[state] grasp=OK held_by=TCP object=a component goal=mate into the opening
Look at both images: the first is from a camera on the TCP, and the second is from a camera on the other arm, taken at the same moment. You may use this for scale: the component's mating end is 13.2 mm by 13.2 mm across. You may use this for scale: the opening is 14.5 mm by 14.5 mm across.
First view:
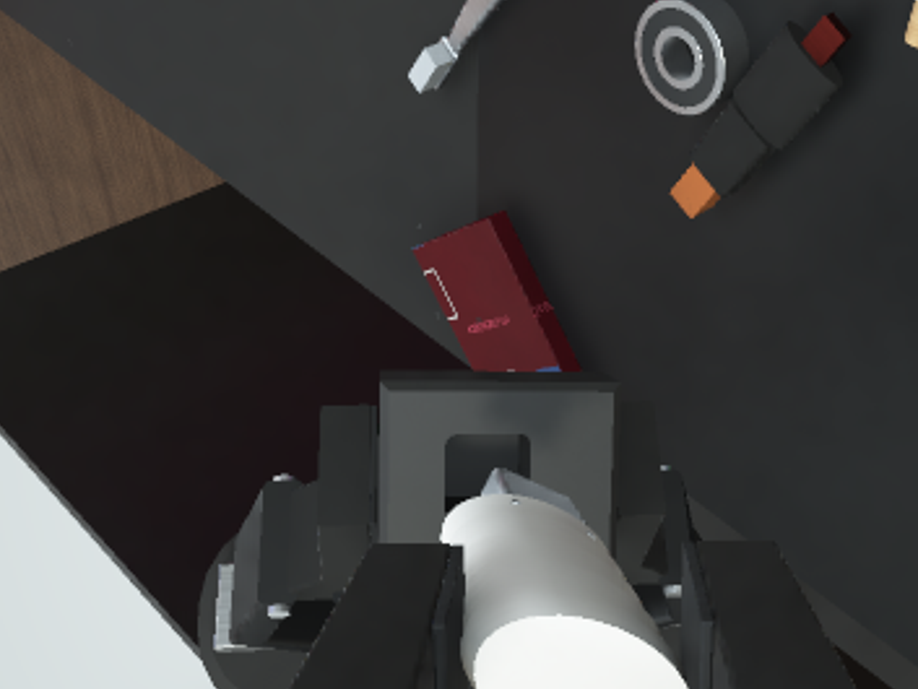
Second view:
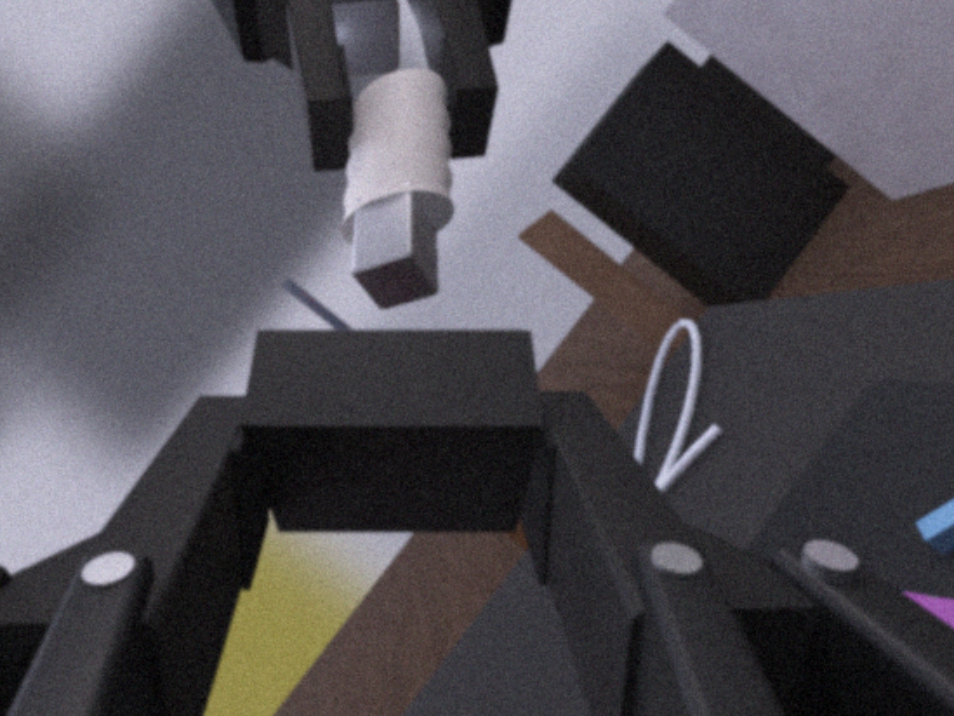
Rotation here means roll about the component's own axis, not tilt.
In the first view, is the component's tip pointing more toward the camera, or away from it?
away

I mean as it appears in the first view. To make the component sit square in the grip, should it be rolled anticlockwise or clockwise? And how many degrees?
27° anticlockwise

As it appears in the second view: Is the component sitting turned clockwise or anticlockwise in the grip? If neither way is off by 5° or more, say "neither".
anticlockwise

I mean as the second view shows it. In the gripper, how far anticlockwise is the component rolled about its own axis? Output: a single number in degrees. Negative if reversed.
+27

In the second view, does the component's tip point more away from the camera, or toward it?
toward

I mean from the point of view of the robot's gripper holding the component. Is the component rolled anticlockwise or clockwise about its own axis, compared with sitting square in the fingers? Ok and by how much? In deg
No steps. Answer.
27° clockwise
